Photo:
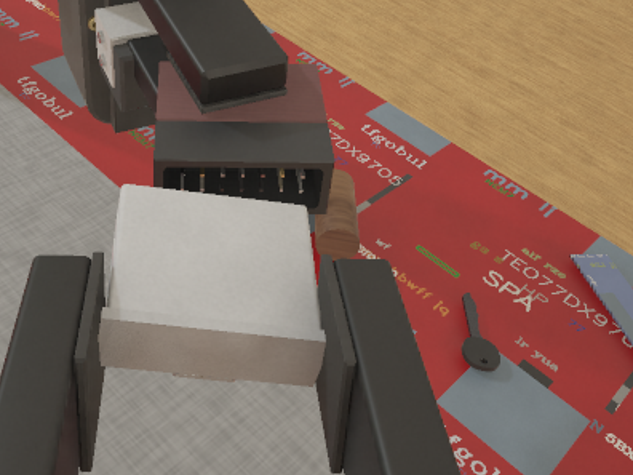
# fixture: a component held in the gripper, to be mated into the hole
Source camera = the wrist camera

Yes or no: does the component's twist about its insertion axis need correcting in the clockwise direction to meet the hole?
No
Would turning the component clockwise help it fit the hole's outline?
No.
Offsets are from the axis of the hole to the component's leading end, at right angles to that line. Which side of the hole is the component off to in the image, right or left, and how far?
Left, 6 mm
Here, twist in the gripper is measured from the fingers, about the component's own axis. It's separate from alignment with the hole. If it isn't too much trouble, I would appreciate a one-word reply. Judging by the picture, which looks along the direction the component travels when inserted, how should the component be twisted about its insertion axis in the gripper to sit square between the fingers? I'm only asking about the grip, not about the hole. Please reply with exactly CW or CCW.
CCW
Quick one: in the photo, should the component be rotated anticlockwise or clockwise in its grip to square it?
It should be rotated anticlockwise in its grip.
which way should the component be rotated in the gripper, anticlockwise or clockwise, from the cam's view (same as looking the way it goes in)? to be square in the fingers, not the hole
anticlockwise
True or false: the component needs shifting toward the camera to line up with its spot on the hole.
False
